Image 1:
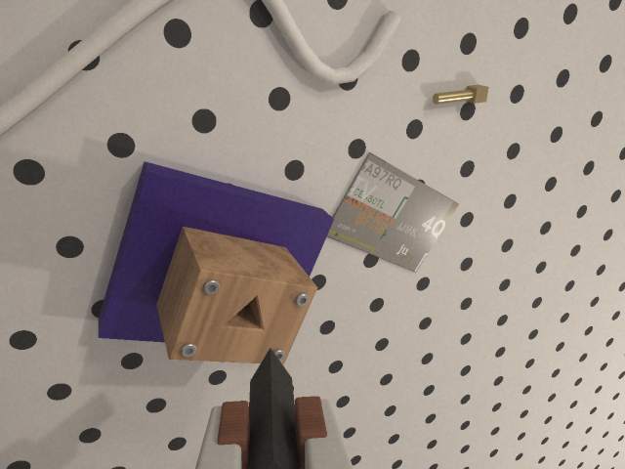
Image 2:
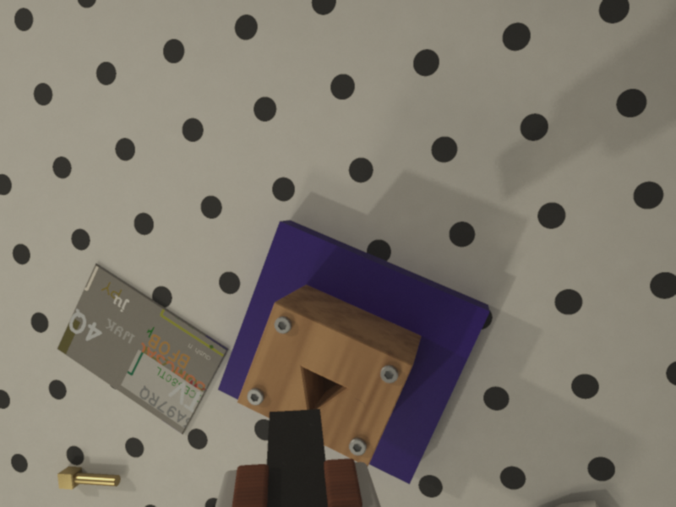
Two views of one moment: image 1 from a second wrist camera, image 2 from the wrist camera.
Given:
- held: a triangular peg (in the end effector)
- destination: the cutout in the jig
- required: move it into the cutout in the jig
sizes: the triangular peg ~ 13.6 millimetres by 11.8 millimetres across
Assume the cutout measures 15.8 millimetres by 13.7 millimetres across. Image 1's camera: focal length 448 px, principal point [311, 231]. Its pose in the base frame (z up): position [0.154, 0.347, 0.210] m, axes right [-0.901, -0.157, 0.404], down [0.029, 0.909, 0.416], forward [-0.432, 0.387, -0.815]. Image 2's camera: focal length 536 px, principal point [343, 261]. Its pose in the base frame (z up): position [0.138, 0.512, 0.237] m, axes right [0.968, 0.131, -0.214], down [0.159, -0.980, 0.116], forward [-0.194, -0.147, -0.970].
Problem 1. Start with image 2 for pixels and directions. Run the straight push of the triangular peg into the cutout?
No. Tilt the triangular peg's tail end 18° left and 10° up in the image, pivoting on its tip. Turn it 21° clockwise, as seen from its tail end. Shift the triangular peg 0.8 mm down in the image. Then slide it straight in.
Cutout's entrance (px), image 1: [248, 318]
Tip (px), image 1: [270, 368]
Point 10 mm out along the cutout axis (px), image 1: [256, 334]
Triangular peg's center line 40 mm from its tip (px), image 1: [273, 463]
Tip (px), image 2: [295, 422]
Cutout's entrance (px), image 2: [319, 390]
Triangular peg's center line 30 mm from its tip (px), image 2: [297, 500]
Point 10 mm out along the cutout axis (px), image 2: [310, 401]
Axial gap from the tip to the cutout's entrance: 27.1 mm
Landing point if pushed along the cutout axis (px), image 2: [320, 387]
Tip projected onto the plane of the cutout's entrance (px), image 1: [247, 320]
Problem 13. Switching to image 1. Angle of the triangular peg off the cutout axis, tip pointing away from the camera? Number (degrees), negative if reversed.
16
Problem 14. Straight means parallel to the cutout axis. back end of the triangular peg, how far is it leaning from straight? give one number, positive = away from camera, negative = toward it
-16°
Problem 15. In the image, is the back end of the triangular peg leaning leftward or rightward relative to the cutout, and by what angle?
Leftward, 14°
